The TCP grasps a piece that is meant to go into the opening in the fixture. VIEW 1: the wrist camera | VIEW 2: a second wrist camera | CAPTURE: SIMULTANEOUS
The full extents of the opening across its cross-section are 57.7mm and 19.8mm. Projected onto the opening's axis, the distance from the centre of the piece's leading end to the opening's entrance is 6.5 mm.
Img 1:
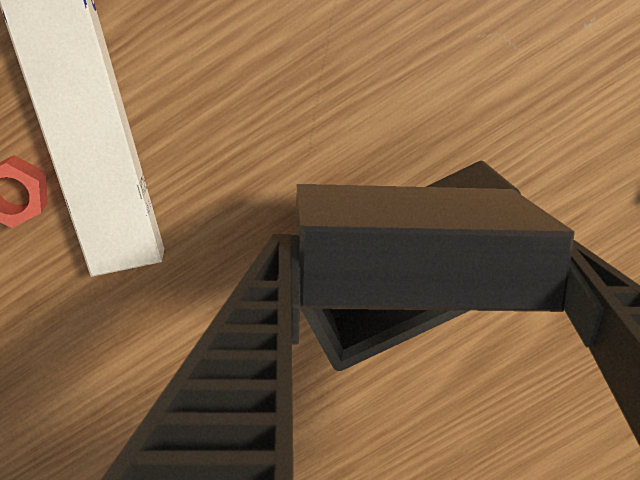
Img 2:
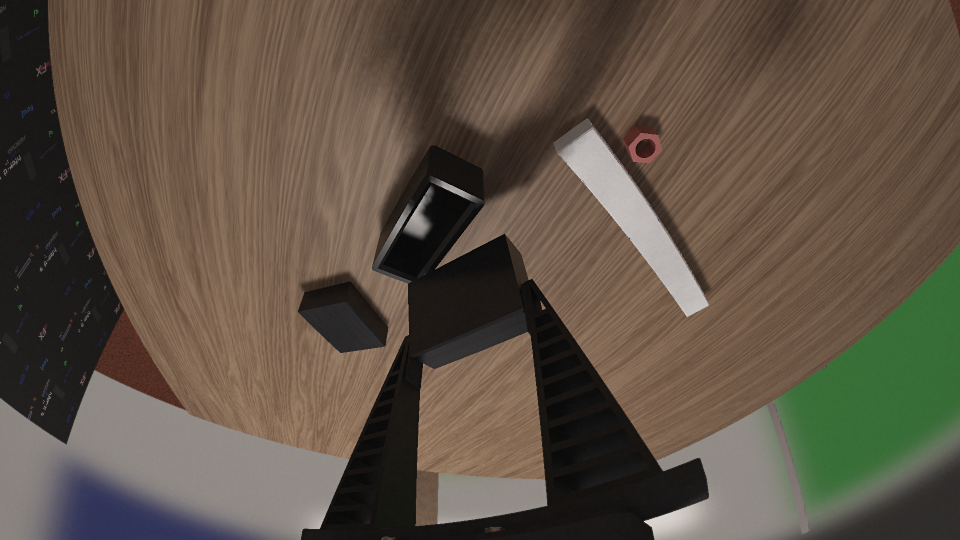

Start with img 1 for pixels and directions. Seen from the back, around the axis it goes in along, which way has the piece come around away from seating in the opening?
Clockwise

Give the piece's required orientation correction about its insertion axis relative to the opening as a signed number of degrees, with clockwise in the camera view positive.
-27.5°

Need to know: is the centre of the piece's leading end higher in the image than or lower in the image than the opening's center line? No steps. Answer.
higher

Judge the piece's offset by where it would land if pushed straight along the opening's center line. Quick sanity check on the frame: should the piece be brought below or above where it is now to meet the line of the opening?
Below

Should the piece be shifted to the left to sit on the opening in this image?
No

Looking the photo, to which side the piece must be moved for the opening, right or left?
Right

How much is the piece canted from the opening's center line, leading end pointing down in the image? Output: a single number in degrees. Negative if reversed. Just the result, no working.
6.1

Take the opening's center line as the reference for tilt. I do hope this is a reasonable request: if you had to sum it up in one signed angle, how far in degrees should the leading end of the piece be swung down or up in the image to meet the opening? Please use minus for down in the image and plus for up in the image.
+6.1°

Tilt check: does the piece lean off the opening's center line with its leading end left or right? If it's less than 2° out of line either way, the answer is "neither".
right

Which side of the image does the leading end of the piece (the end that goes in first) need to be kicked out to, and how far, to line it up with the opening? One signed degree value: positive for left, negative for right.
4.2°
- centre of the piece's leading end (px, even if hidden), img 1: [402, 218]
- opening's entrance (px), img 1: [423, 282]
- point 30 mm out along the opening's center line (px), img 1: [455, 336]
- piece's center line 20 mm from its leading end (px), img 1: [416, 240]
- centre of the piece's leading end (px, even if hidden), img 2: [463, 267]
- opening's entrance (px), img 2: [422, 238]
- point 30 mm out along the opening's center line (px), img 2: [416, 286]
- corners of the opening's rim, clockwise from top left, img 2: [431, 186], [471, 205], [416, 280], [382, 267]
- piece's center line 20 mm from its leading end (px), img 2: [467, 300]
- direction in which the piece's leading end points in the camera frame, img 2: [-0.14, -0.76, 0.64]
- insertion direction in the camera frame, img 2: [-0.02, -0.73, 0.68]
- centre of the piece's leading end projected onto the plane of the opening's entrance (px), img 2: [463, 258]
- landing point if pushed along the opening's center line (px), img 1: [397, 210]

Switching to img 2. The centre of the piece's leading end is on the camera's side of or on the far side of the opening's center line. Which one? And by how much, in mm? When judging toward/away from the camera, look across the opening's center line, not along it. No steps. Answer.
11.2 mm to the far side

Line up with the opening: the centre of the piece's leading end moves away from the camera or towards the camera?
towards

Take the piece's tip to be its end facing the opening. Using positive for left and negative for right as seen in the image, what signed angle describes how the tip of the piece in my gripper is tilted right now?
7.2°
